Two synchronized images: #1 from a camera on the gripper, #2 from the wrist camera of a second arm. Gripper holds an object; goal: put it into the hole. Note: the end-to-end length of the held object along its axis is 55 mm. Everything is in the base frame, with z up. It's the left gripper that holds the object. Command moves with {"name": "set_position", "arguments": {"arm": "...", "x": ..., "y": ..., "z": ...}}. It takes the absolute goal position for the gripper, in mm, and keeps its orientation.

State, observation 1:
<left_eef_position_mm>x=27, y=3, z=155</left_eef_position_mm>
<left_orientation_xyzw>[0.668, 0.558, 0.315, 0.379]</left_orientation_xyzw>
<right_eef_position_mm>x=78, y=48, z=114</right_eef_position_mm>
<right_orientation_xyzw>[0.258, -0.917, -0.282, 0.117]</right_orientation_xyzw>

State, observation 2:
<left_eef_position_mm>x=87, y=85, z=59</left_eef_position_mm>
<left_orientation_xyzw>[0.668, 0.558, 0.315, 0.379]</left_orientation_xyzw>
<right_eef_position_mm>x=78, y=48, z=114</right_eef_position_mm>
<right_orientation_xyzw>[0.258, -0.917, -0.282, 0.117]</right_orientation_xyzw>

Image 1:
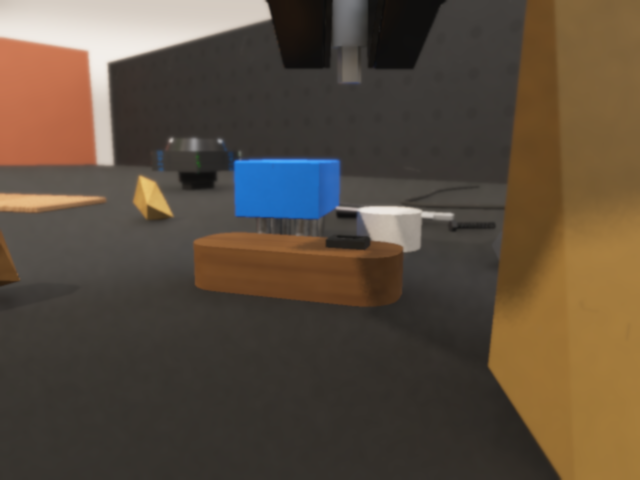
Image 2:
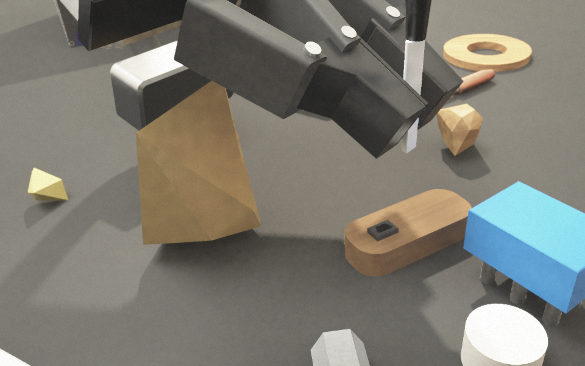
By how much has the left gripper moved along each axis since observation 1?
x=60, y=82, z=-96
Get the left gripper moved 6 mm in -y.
{"name": "set_position", "arguments": {"arm": "left", "x": 87, "y": 79, "z": 59}}
